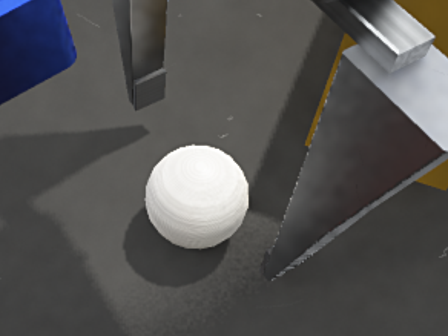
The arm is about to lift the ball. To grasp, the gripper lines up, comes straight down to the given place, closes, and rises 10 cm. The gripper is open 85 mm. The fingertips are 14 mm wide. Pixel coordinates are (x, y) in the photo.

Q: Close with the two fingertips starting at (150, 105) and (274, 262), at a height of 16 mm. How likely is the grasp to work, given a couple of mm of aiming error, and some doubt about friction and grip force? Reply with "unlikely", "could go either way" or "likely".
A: likely
